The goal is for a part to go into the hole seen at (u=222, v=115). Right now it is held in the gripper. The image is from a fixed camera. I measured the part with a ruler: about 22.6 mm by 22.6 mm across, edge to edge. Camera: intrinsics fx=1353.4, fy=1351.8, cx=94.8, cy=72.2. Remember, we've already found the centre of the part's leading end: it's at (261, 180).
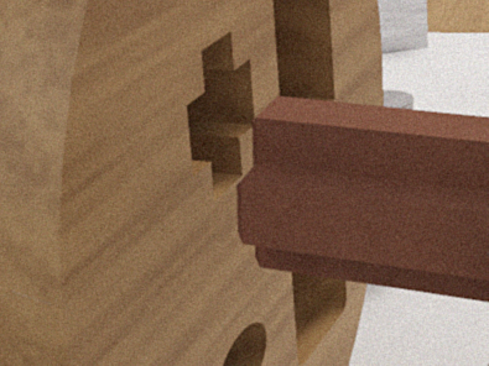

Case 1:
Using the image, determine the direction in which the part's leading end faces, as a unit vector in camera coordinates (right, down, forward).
[-0.90, -0.09, 0.42]

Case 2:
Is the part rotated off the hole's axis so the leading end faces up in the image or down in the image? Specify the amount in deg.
up, 2 deg

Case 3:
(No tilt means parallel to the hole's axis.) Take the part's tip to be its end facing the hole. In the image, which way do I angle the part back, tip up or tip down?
Tip down

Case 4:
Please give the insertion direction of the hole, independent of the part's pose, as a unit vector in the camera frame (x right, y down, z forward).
[-0.87, -0.05, 0.49]

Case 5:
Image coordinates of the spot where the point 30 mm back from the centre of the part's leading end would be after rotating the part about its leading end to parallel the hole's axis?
(475, 200)

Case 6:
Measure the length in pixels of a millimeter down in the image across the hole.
6.2

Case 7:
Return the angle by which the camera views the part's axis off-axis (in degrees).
72 deg

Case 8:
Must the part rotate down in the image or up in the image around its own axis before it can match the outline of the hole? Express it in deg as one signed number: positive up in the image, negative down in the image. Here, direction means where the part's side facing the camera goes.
1

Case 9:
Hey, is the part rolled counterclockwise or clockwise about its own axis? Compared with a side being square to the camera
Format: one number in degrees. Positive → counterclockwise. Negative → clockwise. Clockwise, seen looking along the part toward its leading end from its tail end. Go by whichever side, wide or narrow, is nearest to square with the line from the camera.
24

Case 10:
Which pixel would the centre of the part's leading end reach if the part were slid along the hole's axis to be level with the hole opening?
(163, 171)

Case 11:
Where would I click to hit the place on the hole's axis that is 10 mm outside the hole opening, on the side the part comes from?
(281, 119)

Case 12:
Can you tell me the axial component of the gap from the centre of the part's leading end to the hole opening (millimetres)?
15.6 mm

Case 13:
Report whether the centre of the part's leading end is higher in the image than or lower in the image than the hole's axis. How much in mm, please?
lower, 9.3 mm

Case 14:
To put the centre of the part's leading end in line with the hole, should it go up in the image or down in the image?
up

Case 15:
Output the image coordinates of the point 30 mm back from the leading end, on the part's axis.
(477, 207)

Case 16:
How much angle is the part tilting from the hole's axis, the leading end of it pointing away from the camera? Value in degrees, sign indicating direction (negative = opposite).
-4

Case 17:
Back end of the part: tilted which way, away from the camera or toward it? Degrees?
Away from the camera, 4°

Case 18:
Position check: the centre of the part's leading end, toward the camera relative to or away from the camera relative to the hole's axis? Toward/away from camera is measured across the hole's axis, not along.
toward
